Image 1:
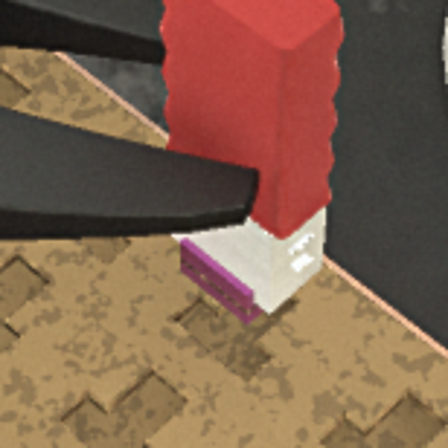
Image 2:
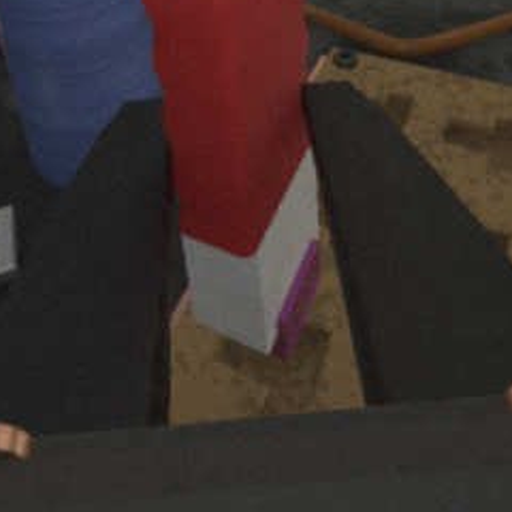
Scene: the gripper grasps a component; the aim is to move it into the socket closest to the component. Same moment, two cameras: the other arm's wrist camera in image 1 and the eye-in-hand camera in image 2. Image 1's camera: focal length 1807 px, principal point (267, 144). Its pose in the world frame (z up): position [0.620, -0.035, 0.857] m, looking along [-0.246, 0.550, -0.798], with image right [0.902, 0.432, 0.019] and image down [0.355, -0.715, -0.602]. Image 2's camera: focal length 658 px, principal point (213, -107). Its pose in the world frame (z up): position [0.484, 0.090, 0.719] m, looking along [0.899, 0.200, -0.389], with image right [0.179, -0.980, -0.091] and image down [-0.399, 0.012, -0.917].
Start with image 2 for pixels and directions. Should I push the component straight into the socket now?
Yes. It's lined up and straight, so push it straight in.
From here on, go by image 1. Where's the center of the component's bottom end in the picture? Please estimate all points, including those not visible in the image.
(245, 273)
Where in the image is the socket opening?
(244, 317)
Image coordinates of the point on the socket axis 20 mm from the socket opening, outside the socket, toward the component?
(245, 249)
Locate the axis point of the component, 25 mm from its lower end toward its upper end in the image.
(247, 179)
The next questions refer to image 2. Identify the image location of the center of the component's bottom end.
(263, 302)
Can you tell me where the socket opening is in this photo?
(268, 355)
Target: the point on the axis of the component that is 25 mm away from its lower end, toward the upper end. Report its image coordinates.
(251, 186)
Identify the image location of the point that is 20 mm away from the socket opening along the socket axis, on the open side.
(260, 273)
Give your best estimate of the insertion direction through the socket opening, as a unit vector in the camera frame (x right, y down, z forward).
[0.09, 0.92, 0.39]
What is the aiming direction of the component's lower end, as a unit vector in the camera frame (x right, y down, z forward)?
[0.10, 0.92, 0.39]
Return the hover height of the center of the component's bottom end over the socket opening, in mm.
13.3
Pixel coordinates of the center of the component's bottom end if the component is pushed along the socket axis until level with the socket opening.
(268, 355)
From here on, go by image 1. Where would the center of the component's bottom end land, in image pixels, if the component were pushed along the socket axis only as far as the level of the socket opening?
(244, 317)
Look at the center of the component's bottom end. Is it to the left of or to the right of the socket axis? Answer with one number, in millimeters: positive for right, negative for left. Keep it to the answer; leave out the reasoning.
0.0
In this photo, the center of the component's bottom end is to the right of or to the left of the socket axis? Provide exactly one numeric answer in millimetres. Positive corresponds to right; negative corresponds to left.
0.0
